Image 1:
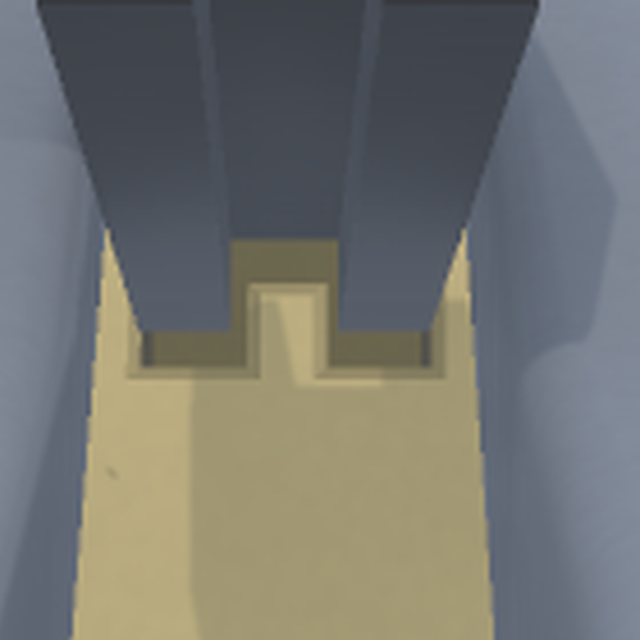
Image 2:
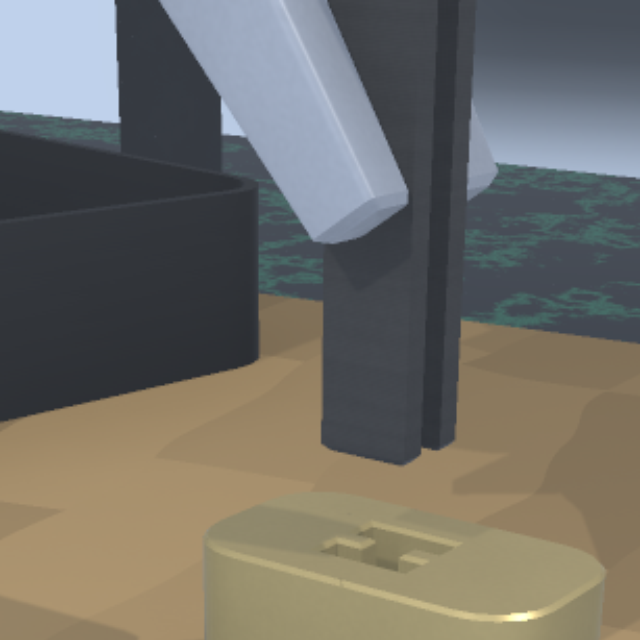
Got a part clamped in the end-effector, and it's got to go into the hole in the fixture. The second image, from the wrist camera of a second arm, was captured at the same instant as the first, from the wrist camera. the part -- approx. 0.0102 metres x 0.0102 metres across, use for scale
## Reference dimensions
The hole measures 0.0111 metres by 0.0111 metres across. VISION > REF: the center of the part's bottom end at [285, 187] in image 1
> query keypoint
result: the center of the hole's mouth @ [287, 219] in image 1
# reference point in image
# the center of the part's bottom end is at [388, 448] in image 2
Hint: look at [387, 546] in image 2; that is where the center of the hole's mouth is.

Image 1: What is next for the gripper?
It's lined up and straight, so slide it straight in.
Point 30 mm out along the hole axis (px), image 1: [288, 91]
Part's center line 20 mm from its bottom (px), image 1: [286, 96]
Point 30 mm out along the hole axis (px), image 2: [396, 262]
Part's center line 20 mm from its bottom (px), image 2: [394, 254]
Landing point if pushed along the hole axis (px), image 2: [385, 545]
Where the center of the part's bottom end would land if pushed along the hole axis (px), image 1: [284, 227]

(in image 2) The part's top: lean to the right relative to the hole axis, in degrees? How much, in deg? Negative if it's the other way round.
0.0
